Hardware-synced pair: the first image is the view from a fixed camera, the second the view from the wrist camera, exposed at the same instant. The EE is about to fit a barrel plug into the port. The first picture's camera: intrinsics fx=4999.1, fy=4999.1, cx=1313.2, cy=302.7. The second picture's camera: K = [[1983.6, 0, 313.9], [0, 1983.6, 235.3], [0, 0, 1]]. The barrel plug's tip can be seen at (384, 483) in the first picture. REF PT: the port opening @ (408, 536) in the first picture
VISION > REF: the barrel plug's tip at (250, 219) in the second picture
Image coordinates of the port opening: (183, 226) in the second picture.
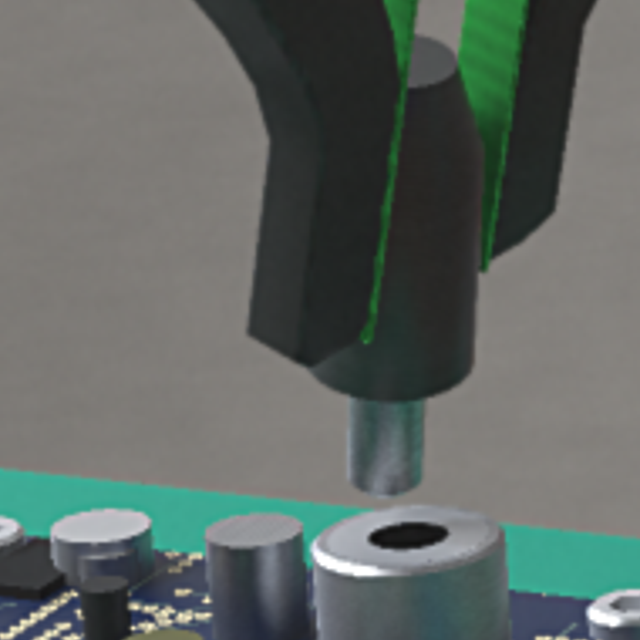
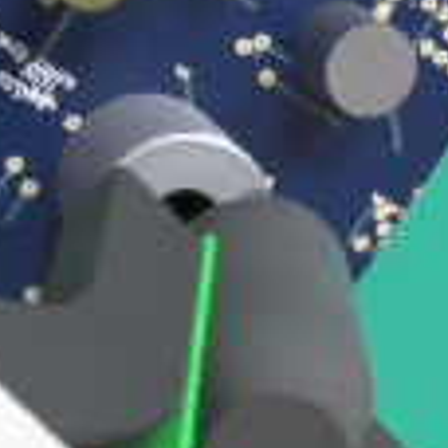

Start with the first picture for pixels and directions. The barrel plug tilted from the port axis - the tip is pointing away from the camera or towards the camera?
Away
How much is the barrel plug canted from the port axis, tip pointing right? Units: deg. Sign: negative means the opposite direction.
-5
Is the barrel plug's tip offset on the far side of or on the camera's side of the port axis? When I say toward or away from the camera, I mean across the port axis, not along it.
Far side
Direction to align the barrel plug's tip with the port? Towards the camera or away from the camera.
Towards
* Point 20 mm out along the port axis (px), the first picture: (389, 273)
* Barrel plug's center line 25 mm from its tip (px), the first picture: (395, 188)
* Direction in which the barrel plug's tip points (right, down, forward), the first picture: [-0.13, 0.85, 0.51]
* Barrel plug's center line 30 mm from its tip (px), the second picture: (271, 412)
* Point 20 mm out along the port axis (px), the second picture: (266, 322)
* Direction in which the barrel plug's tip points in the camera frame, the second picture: [-0.07, -0.38, 0.92]
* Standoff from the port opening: 2.7 mm
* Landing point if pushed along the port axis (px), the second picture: (239, 208)
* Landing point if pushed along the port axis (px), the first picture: (386, 519)
